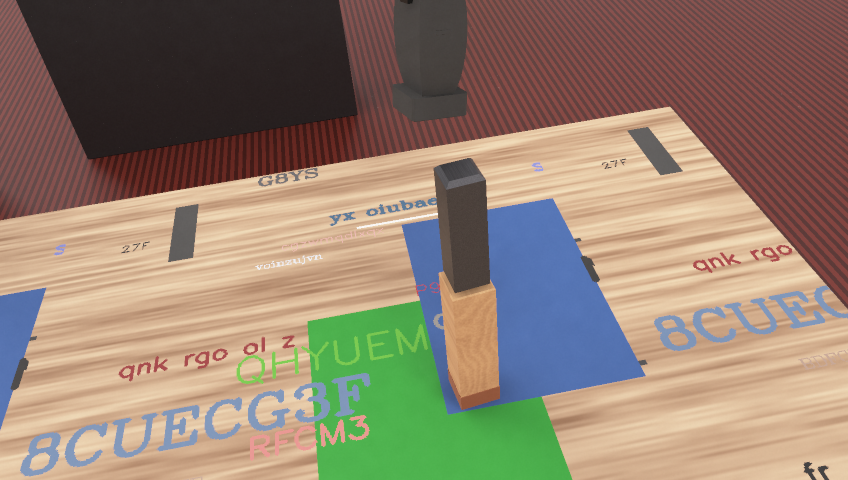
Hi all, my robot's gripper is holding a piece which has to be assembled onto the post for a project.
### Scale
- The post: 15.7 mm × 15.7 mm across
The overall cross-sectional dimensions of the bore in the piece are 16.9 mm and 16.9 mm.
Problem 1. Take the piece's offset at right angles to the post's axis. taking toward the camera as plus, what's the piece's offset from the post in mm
-30.3 mm

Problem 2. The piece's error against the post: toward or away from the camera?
Away

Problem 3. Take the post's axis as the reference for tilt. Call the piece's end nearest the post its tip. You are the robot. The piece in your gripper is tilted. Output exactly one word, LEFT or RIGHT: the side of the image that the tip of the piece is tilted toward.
LEFT

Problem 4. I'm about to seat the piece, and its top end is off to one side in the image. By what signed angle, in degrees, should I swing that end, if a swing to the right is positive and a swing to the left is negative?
-5°

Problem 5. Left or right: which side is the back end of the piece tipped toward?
Right

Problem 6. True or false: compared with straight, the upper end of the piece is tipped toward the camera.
False

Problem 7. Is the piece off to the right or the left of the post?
It's off to the left.

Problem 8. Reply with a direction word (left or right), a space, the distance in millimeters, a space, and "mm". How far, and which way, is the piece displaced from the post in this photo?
left 9.7 mm
